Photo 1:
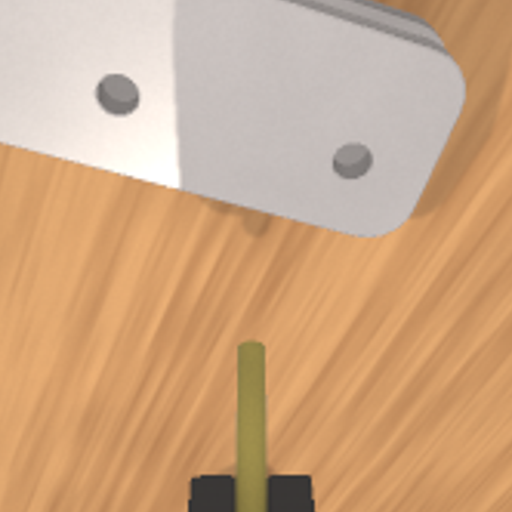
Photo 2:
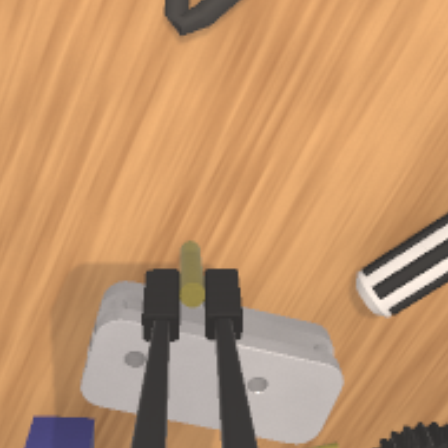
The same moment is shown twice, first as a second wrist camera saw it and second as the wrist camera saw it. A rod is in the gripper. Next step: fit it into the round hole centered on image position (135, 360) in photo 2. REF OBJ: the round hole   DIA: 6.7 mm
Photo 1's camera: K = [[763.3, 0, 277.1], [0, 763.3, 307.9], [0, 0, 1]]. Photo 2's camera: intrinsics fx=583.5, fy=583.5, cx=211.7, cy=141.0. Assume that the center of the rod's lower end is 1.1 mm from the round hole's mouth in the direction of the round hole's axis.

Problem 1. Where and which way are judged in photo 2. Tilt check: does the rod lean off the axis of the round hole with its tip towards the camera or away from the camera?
away

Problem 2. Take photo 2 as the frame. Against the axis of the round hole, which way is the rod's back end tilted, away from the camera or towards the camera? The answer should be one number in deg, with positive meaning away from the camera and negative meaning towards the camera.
-19

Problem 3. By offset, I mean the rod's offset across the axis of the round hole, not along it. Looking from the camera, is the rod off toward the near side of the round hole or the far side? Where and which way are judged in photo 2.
Near side

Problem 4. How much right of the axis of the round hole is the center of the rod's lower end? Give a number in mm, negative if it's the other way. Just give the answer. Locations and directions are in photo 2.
14.6

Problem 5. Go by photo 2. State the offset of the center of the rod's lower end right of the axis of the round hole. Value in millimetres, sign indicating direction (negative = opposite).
14.6
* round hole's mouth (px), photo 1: [352, 162]
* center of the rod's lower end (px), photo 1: [251, 348]
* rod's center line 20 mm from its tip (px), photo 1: [251, 439]
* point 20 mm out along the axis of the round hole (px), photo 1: [367, 220]
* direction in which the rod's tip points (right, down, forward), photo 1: [-0.02, -0.82, 0.57]
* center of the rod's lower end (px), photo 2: [190, 250]
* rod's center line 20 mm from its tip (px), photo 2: [191, 270]
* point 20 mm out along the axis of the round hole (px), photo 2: [129, 411]
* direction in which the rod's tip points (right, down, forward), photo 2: [-0.05, -0.06, 1.00]
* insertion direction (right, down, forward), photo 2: [-0.04, -0.38, 0.93]
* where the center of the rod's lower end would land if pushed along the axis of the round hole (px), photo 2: [190, 248]
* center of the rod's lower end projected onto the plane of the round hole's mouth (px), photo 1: [251, 345]
